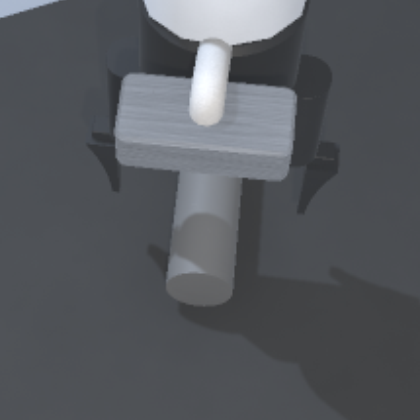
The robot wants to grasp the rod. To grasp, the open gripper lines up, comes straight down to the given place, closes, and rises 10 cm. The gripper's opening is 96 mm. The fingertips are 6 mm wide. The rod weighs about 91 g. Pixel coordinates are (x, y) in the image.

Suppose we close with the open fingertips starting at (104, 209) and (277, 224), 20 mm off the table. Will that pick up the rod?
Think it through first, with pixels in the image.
Way in: clear.
The fingers overlap it by 16 mm from their tips.
Width at the pads: 35 mm
Once gripped, the pads press on it about 5° from head-on.
Weight: about 91 g
Center of mass: (207, 210), 6 mm horizontally from the middle of where it's gripped
The pads can hold that.
Answer: Yes
